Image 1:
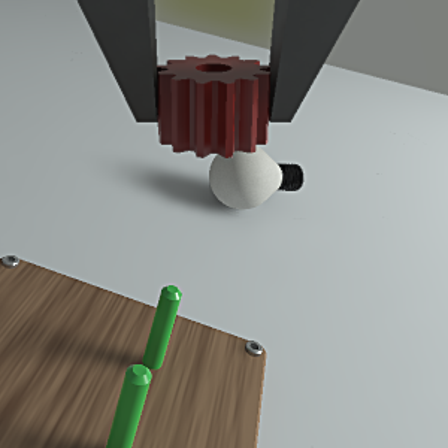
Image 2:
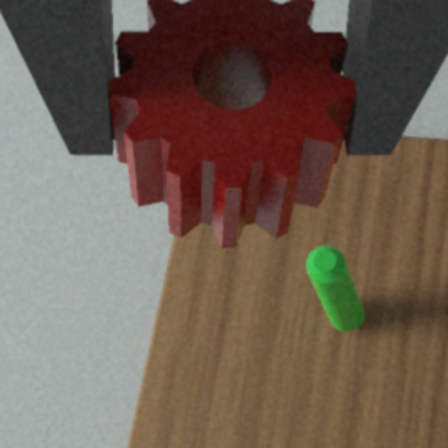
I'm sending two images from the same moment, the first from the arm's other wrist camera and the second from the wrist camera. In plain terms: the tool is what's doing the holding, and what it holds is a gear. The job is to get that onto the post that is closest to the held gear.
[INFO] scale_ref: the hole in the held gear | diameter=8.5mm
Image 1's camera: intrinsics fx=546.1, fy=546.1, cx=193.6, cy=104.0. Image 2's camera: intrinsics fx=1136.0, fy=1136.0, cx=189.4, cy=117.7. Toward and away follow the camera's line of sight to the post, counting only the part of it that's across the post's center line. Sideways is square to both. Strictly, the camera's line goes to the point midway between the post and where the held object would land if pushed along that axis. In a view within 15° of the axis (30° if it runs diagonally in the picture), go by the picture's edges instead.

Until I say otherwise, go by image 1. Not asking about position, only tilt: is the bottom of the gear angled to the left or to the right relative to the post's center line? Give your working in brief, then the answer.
Bottom at x=212, y=136
10 mm back along its center line: x=213, y=96
If it were straight, that would be at x=223, y=97
The difference has a component of 10.3 px to the left
At about 4.25 px/mm, that's 10.3 / 4.25 = 2.4 mm
Its upper end leans asin(2.4 / 10) = 14° that way, so its bottom points to the right
Answer: Right
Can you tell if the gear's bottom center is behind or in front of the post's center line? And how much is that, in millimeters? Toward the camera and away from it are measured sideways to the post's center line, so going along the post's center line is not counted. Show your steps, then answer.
Image 1: bottom at x=212, y=136, post at x=139, y=370
Image 2: bottom at x=227, y=144, post at x=324, y=261
Let g be the gap along the axis, d the offset away from image 1's camera, and s the offset to the right in image 1
s ≈ 1.9 mm
In image 1 it looks 53.0 mm out along the axis: 0.72 g + 0.7 d - 0.01 s = 53.0
In image 2 it looks 17.1 mm out along the axis: 0.37 g - 0.84 d + 0.39 s = 17.1
Solving: g = 64.8 mm, d = 9.1 mm
Answer: Behind, 9.1 mm
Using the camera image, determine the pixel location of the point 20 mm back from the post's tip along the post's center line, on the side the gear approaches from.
x=156, y=308
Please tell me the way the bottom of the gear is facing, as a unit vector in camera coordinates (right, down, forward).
[0.00, 0.95, 0.31]
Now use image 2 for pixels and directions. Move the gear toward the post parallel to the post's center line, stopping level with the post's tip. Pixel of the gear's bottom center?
x=309, y=310
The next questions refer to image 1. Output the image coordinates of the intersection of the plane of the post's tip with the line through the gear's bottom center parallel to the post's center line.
x=153, y=347
